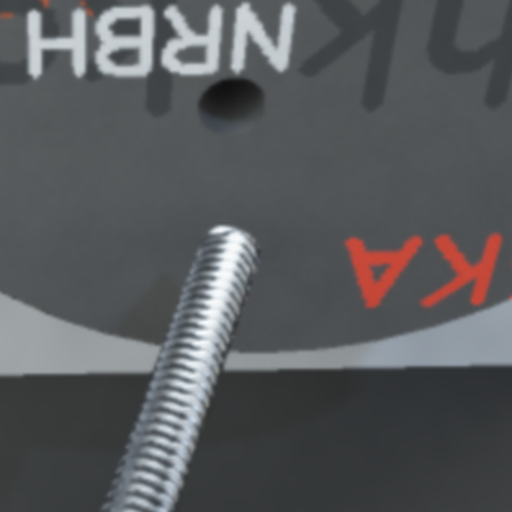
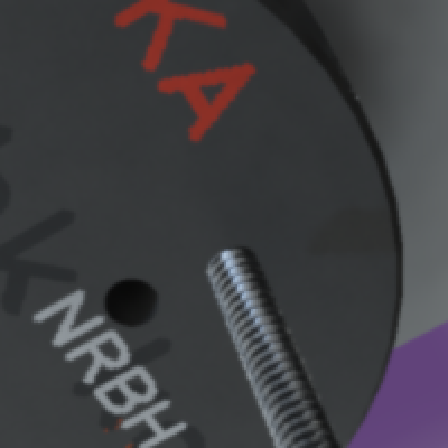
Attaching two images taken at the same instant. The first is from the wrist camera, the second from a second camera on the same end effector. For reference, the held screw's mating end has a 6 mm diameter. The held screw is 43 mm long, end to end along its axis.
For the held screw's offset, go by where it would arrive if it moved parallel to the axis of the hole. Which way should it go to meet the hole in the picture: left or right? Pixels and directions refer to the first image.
Right
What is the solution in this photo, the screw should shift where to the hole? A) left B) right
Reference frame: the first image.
B
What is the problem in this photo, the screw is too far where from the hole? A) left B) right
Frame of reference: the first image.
A
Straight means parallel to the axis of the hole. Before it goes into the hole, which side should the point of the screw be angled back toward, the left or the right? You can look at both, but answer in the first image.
It should be angled back toward the left.
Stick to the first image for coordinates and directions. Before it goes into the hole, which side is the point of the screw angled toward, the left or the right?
It's angled toward the right.
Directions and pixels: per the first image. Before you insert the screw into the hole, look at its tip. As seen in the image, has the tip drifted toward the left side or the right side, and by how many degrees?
The right side, 20 degrees
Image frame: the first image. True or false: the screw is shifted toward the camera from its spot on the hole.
False
